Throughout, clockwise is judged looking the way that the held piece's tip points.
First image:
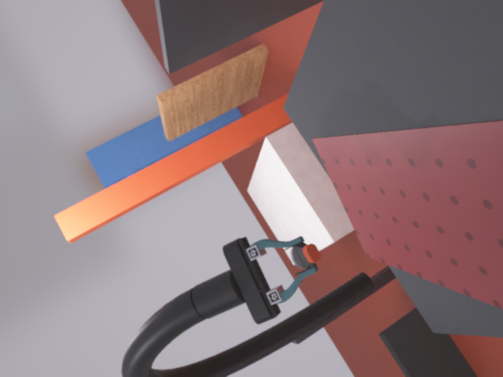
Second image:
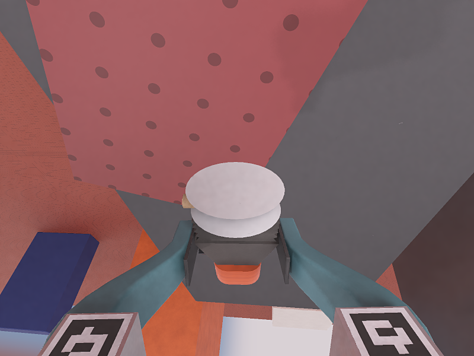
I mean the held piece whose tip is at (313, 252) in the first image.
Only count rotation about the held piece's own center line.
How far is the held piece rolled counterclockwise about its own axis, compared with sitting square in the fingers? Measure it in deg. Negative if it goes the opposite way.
-2
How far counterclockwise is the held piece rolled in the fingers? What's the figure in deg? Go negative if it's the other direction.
-2
